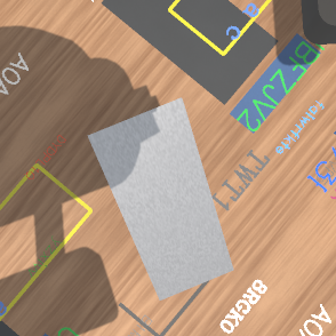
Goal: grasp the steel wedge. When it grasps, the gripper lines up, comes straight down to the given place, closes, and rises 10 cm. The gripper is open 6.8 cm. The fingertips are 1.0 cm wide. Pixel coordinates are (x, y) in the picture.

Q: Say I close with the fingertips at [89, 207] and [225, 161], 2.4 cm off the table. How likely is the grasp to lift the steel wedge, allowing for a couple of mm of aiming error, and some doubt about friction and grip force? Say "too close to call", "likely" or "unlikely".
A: likely
